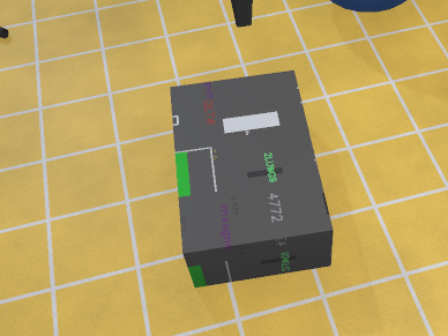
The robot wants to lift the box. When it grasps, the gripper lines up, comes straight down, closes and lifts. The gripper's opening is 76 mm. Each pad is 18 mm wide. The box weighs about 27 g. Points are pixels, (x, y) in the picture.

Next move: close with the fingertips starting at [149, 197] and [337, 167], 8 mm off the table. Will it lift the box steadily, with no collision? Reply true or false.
true
